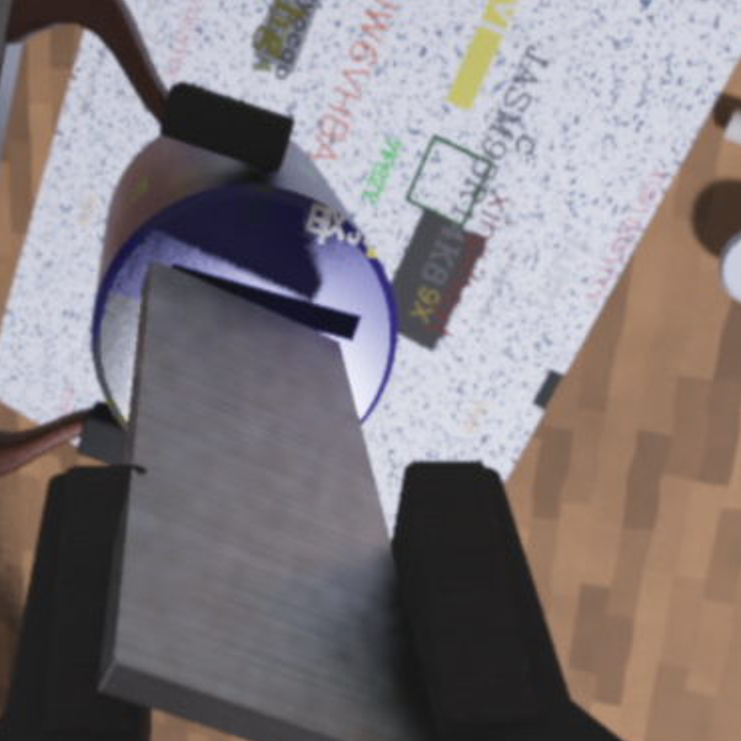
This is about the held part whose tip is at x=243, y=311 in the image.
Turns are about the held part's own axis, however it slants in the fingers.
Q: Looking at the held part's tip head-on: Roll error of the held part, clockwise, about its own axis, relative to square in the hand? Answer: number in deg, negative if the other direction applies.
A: -25

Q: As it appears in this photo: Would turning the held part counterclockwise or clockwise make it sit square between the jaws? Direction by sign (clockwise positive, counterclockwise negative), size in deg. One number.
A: -25
